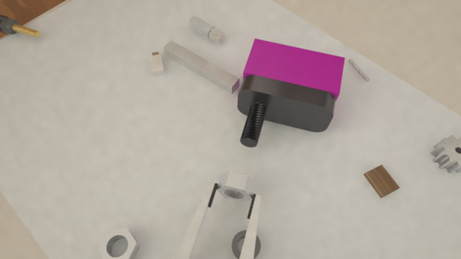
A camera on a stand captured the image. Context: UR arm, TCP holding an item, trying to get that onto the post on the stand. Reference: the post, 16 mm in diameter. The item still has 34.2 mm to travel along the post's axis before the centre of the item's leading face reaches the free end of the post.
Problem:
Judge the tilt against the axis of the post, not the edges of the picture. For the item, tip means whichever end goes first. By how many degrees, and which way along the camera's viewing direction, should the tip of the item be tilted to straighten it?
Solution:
4° toward the camera
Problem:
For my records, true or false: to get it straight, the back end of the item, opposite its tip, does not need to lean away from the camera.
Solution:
False
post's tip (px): (248, 143)
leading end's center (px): (238, 179)
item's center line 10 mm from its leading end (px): (235, 190)
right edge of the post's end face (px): (256, 145)
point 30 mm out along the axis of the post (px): (239, 174)
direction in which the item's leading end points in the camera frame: [0.25, -0.81, 0.53]
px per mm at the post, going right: 1.2
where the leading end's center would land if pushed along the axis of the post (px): (248, 143)
